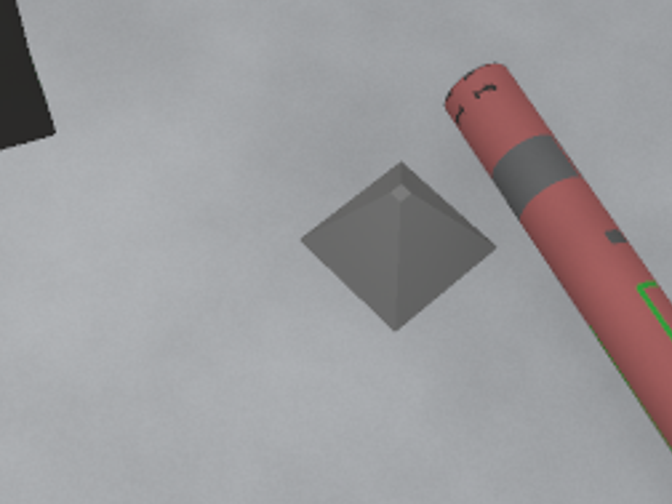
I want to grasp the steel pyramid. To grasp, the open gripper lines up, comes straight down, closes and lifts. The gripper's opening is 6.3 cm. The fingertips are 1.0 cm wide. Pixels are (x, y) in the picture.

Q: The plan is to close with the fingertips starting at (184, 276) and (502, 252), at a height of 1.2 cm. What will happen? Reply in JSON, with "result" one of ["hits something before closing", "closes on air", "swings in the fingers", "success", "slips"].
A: {"result": "slips"}
